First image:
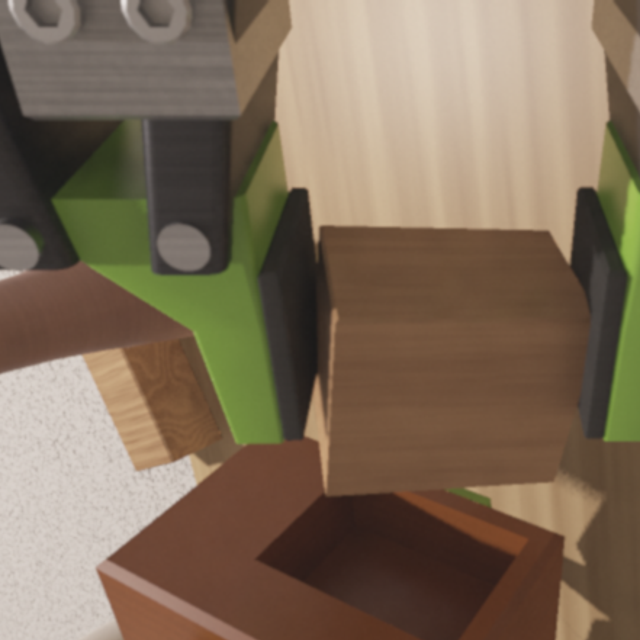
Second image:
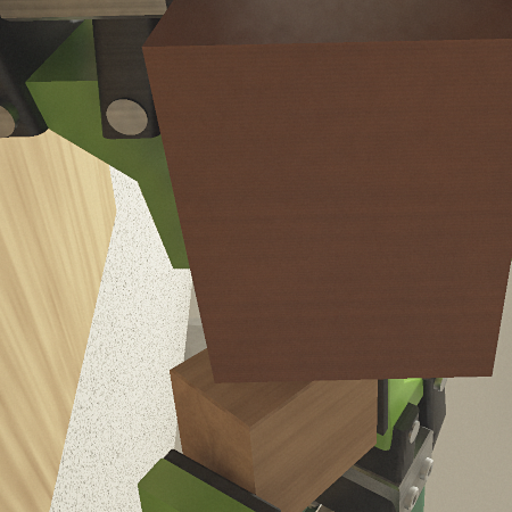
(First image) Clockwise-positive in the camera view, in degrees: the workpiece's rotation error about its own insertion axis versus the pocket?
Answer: -42°
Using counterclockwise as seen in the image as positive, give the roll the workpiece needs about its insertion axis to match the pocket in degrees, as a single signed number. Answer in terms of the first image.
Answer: -42
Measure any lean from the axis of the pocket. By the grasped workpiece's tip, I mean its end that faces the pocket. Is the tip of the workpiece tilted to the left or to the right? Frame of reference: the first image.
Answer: The tip is tilted to the left.
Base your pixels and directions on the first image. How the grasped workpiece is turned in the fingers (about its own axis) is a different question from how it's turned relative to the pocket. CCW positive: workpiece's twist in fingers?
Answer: +11°
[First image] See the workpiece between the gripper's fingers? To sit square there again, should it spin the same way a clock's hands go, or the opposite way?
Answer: It should spin the same way as a clock's hands, by 11°.
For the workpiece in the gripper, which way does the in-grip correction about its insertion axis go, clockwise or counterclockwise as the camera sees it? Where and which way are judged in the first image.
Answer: clockwise
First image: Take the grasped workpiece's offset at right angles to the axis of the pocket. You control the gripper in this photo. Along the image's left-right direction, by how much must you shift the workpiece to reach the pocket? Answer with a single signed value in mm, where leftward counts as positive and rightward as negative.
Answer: +5.6 mm
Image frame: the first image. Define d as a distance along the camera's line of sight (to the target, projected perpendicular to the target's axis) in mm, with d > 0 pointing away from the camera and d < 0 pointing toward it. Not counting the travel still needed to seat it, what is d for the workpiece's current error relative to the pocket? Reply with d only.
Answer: 6.9
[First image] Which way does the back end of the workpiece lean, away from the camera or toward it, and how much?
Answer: Toward the camera, 5 degrees.
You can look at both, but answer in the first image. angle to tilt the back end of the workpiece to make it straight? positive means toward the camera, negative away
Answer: -5°
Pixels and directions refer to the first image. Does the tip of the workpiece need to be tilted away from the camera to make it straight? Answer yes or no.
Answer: no
